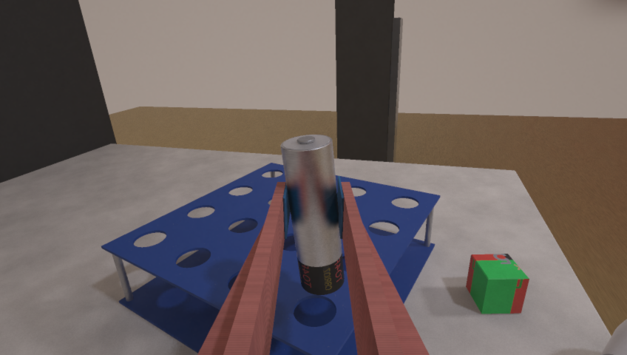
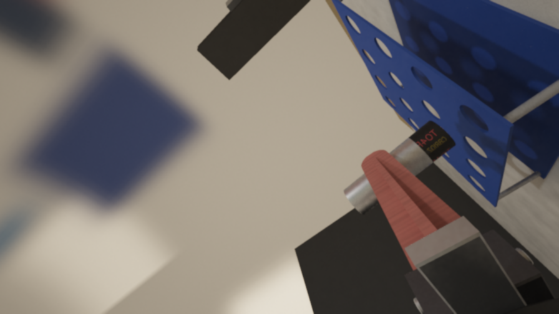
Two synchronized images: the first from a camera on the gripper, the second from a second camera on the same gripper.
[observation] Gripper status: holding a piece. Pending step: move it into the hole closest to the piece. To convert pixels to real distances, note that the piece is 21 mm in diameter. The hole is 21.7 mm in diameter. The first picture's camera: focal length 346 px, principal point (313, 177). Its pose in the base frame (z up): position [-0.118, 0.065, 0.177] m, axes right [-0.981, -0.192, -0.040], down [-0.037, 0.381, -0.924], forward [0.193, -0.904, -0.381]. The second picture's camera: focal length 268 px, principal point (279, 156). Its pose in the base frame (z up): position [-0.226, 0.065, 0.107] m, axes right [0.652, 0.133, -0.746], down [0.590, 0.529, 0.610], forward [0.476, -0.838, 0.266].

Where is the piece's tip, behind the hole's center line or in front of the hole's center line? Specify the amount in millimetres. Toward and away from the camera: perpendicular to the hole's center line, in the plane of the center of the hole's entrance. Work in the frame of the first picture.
0 mm

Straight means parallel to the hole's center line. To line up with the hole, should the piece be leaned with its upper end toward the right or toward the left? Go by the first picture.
Its upper end should be leaned toward the right.
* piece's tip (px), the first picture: (322, 280)
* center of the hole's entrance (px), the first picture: (314, 310)
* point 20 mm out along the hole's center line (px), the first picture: (313, 277)
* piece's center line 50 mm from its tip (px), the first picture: (311, 186)
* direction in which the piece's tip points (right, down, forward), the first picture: [0.10, 0.92, 0.39]
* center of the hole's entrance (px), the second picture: (473, 118)
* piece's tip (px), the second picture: (442, 132)
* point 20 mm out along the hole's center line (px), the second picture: (443, 139)
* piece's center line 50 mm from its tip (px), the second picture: (376, 183)
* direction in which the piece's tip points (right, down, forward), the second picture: [0.70, -0.66, -0.28]
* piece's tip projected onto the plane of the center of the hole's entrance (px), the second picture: (469, 113)
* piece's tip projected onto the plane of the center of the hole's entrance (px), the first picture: (323, 309)
